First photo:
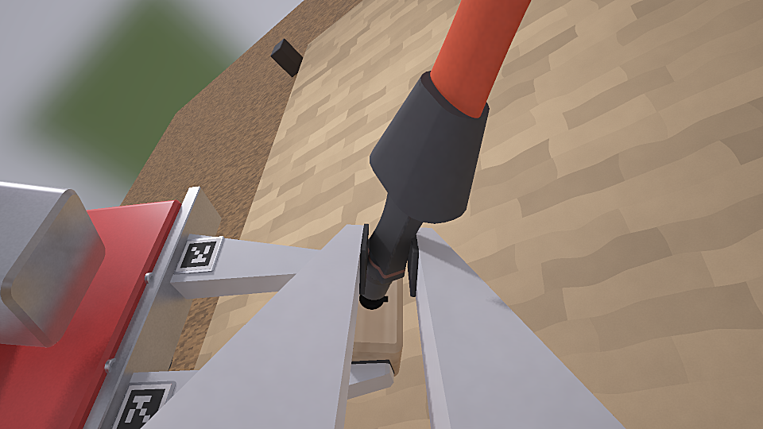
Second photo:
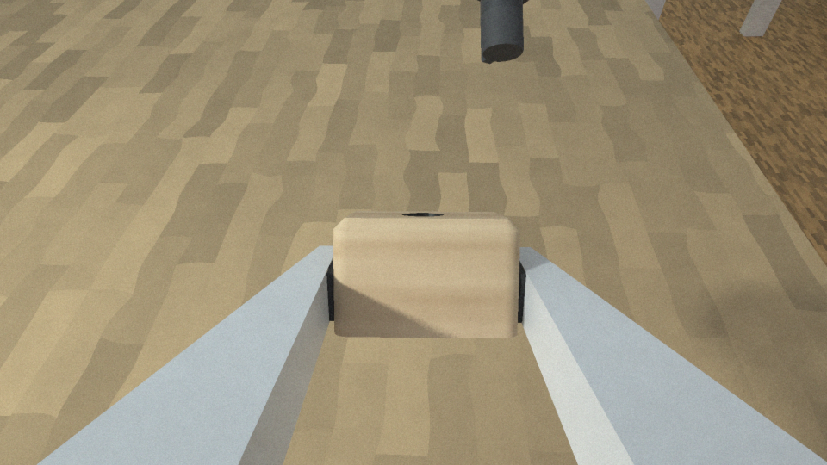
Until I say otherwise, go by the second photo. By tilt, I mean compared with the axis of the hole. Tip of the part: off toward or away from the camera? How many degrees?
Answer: Toward, 12°
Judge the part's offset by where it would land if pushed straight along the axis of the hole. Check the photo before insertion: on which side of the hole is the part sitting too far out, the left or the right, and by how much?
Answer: The right, 14.3 mm
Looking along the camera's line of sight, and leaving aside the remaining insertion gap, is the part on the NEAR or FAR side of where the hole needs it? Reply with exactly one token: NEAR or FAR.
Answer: FAR
